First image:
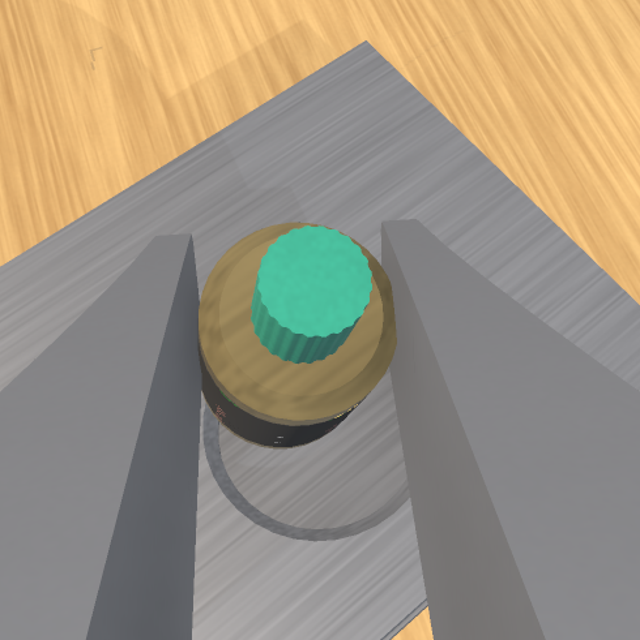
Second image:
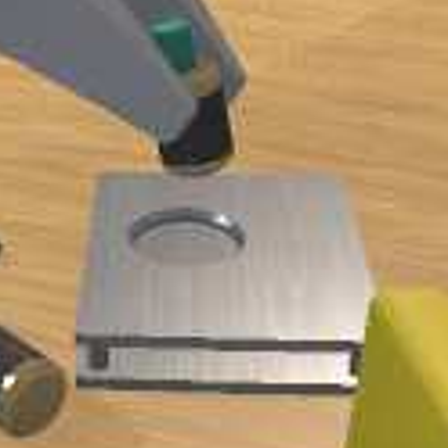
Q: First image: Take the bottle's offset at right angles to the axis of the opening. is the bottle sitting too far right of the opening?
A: no
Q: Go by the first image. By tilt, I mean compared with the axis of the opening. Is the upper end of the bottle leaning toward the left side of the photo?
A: No
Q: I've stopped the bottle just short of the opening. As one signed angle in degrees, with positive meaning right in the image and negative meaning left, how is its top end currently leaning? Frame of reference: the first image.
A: 6°
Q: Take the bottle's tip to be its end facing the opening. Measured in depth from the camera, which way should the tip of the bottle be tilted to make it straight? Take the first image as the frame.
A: Toward the camera
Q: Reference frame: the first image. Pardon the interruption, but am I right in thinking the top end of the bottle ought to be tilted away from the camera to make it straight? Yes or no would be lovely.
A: Yes
